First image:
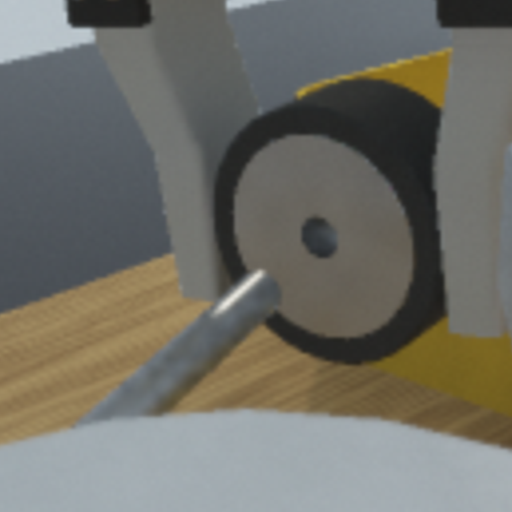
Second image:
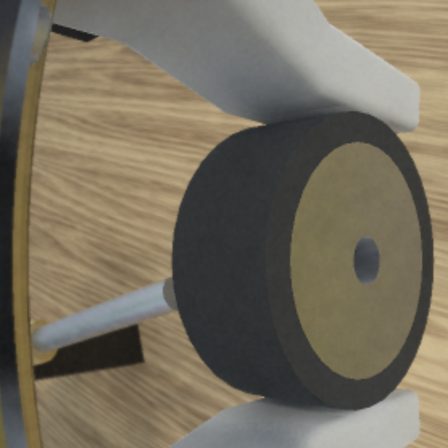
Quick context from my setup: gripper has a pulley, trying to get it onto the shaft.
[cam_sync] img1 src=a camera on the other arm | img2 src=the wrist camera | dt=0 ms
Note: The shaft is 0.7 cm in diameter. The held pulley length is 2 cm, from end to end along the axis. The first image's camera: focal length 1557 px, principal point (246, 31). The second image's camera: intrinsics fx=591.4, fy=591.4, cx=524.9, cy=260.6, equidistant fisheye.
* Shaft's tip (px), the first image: (260, 293)
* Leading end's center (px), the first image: (319, 237)
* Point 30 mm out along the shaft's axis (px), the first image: (324, 234)
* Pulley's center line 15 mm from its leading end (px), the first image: (364, 211)
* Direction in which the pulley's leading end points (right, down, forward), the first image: [-0.57, 0.21, -0.79]
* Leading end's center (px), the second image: (272, 260)
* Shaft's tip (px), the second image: (176, 293)
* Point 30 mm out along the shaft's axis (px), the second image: (280, 259)
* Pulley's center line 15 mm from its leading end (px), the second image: (340, 260)
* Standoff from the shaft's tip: 28 mm
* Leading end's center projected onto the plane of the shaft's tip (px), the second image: (175, 292)
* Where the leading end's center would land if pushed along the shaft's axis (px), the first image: (259, 292)
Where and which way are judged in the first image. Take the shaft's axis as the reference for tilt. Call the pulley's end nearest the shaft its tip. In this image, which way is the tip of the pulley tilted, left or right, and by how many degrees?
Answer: Left, 13 degrees
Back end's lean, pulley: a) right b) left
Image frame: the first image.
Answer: a
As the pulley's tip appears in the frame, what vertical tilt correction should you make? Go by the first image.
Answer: Tip tilted up
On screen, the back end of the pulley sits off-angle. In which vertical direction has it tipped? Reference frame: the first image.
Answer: Up
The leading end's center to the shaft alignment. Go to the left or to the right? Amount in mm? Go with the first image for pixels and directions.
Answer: 0 mm
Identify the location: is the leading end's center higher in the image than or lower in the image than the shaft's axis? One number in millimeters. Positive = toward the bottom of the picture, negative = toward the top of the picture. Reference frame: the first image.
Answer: 0
